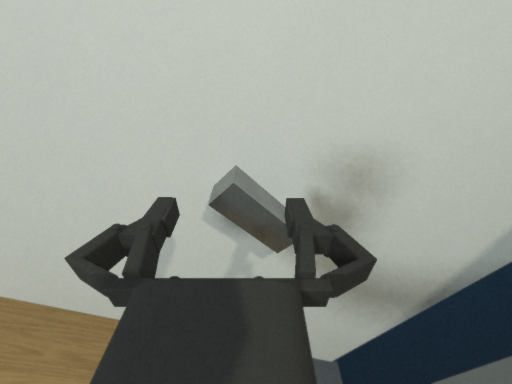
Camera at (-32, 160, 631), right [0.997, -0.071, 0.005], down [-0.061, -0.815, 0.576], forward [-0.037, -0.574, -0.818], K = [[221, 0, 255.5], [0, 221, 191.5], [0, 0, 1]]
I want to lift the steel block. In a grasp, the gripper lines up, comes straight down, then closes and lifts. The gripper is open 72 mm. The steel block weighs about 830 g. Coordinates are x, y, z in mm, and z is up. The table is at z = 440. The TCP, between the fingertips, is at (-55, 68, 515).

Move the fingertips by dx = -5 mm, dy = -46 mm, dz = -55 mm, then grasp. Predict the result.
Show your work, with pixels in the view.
Open fingertips: (201, 207) and (274, 207)
Their height above the table: 19 mm
Way in: a finger hits the steel block at (276, 217).
Answer: A finger hits the steel block on the way in.

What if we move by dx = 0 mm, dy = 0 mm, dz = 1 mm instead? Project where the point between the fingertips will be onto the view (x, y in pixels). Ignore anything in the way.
(231, 207)

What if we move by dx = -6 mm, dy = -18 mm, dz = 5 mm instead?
(226, 231)

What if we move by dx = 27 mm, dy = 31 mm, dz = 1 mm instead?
(270, 163)

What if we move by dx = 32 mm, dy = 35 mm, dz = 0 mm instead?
(278, 155)

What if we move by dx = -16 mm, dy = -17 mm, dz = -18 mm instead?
(215, 210)

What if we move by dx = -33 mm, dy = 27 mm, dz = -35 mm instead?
(186, 150)

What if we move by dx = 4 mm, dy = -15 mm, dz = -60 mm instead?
(244, 178)
